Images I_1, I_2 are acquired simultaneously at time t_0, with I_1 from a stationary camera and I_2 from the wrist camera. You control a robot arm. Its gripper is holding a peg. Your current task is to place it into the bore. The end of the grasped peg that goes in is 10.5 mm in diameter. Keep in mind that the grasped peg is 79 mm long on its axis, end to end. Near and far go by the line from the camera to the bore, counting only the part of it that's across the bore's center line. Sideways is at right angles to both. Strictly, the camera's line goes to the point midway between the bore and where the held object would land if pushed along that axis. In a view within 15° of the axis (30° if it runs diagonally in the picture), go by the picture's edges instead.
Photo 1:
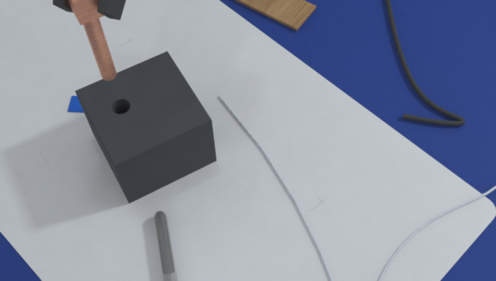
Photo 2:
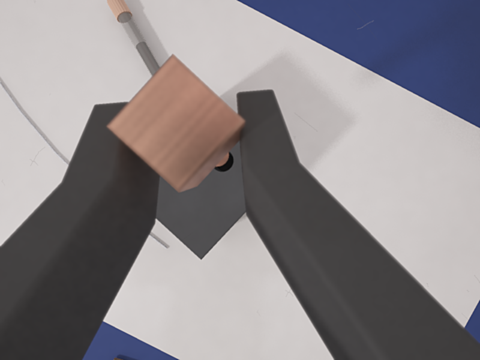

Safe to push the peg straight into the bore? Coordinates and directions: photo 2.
Yes. It's lined up and straight, so push it straight in.
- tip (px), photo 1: (109, 74)
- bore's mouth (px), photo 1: (121, 106)
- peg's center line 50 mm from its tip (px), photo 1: (91, 23)
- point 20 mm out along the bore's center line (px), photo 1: (115, 90)
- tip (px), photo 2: (217, 154)
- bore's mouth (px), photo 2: (222, 160)
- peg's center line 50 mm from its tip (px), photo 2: (201, 142)
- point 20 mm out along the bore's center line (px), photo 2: (219, 158)
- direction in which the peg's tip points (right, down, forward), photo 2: [0.00, -0.03, 1.00]
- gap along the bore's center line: 39.0 mm
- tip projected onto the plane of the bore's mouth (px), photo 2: (222, 158)
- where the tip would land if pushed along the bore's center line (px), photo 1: (120, 107)
